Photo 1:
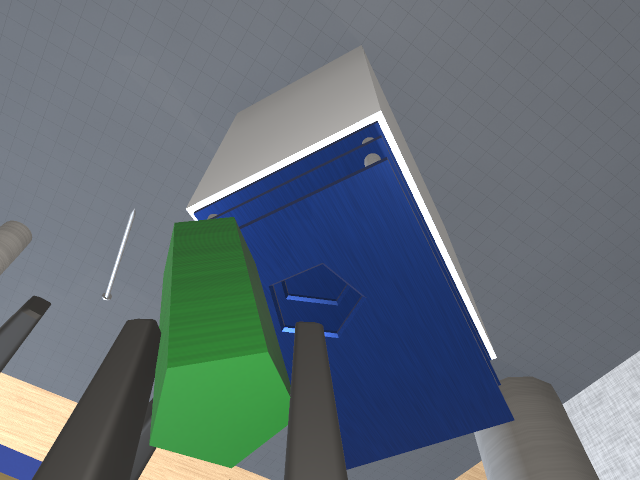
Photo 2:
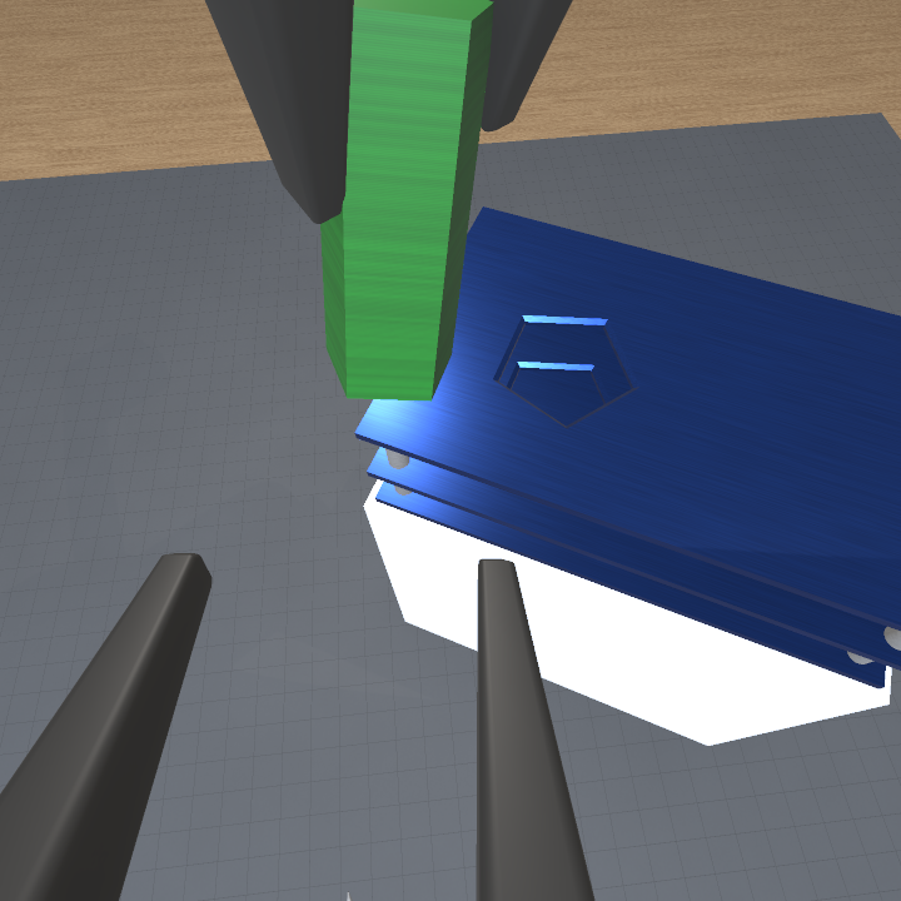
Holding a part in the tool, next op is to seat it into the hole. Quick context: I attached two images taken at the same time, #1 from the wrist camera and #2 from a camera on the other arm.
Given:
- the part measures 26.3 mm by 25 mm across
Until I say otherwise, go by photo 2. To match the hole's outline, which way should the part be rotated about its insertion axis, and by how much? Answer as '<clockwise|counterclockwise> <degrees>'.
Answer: counterclockwise 28
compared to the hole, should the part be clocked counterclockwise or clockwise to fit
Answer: counterclockwise
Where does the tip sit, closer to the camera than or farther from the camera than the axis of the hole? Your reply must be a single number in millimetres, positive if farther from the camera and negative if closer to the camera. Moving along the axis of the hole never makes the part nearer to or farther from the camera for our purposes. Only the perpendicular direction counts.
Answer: -4.4
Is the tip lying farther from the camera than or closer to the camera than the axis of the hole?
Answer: Closer
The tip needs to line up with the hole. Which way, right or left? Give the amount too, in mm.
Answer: Right, 36.9 mm
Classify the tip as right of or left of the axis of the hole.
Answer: Left
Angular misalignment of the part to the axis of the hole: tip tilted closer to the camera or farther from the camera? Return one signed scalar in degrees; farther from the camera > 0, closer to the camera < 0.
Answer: -16
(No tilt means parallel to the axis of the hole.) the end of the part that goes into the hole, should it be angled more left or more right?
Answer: right
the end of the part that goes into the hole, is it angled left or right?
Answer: left
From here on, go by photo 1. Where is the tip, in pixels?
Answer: (208, 255)
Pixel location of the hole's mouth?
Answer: (315, 304)
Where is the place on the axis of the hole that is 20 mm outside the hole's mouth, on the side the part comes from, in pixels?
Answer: (313, 349)
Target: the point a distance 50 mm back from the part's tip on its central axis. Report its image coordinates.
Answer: (220, 366)
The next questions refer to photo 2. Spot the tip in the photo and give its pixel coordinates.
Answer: (389, 364)
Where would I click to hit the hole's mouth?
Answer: (565, 364)
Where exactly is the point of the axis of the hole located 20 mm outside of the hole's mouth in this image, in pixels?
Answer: (580, 298)
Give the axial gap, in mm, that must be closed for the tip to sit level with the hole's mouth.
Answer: 4.7 mm
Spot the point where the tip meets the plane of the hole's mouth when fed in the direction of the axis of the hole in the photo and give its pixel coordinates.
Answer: (392, 377)
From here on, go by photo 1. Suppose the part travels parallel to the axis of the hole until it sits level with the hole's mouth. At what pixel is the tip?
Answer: (212, 246)
